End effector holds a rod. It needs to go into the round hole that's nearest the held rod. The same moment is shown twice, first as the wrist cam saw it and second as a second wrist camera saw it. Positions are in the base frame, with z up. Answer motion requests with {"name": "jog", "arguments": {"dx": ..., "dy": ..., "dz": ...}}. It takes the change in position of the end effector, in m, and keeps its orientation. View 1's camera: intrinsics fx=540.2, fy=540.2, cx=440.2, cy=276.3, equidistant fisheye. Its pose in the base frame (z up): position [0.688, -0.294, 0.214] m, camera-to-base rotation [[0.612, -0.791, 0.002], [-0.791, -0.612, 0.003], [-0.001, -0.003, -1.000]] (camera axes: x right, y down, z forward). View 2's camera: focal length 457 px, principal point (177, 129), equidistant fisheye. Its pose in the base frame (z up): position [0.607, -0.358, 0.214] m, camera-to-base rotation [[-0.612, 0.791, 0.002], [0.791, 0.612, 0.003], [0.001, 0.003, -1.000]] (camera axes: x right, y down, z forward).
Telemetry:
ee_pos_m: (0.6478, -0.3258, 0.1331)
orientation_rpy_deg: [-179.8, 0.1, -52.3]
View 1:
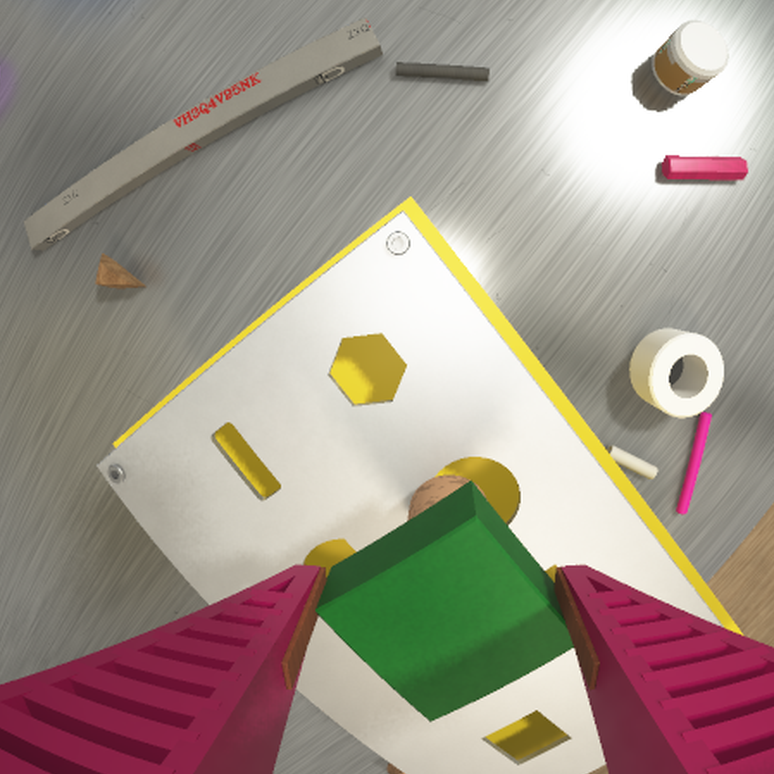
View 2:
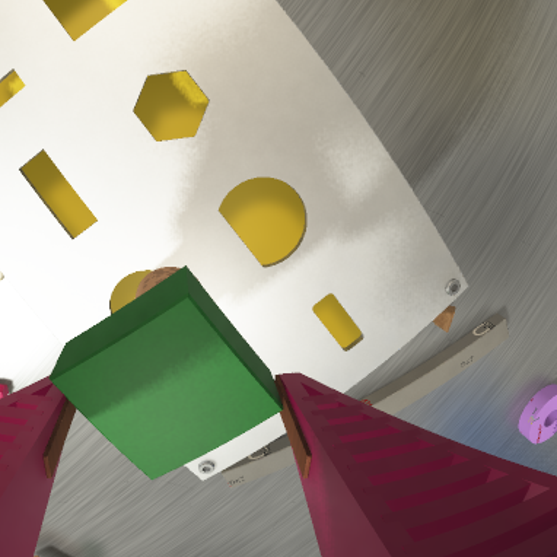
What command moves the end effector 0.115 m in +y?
{"name": "jog", "arguments": {"dx": 0.0000, "dy": 0.1150, "dz": 0.0000}}

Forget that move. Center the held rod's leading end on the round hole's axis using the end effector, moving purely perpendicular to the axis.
{"name": "jog", "arguments": {"dx": 0.0059, "dy": -0.0030, "dz": 0.0000}}
